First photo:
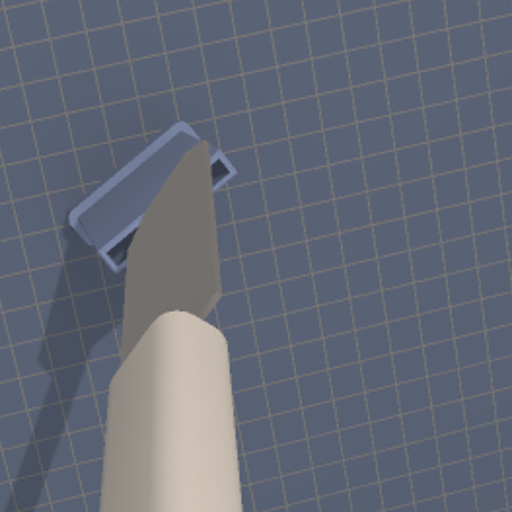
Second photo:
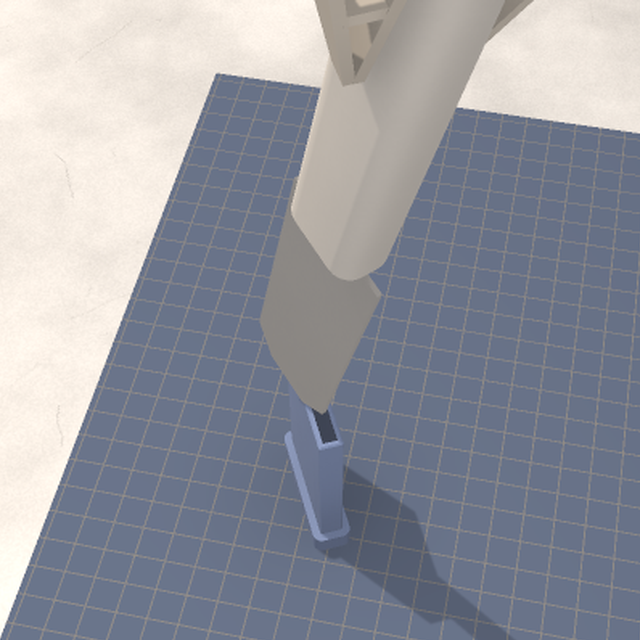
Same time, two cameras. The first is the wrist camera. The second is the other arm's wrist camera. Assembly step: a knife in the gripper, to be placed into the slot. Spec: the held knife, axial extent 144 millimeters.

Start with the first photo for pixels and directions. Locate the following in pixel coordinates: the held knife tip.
[167, 181]
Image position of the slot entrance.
[167, 212]
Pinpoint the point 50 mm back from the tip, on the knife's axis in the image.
[167, 299]
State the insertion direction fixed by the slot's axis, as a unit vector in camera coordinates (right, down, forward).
[-0.16, -0.28, 0.95]
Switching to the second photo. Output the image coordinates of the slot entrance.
[314, 392]
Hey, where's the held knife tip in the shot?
[287, 378]
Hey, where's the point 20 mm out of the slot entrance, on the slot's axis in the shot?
[312, 340]
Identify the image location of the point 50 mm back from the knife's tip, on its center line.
[320, 286]
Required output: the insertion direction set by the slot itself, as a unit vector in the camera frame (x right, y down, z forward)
[0.00, 0.50, 0.86]
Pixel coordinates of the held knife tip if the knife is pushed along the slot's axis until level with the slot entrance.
[288, 385]
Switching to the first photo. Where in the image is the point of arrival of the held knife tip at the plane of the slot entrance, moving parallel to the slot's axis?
[164, 179]
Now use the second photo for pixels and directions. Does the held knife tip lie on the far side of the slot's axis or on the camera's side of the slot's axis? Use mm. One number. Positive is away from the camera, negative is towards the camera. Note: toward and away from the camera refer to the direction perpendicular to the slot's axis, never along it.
2.2
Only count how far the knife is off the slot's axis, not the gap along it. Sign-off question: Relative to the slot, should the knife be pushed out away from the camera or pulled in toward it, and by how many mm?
In toward the camera, 2.2 mm
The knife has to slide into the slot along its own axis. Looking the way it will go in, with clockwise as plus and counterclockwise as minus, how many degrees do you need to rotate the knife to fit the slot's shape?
+20°
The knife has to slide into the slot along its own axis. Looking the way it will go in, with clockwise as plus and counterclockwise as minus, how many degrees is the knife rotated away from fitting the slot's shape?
-20°
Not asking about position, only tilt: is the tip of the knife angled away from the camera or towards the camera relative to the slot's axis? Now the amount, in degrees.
away, 14°
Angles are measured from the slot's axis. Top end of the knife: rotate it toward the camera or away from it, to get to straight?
Away
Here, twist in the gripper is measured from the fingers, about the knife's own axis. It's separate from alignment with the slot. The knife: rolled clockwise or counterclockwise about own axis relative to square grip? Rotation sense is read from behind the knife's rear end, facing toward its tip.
counterclockwise
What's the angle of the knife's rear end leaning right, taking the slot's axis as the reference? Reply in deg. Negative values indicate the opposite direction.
9
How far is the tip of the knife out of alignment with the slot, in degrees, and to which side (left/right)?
9 degrees, left
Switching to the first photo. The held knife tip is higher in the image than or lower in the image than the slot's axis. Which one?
higher
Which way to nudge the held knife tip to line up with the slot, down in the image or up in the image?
down
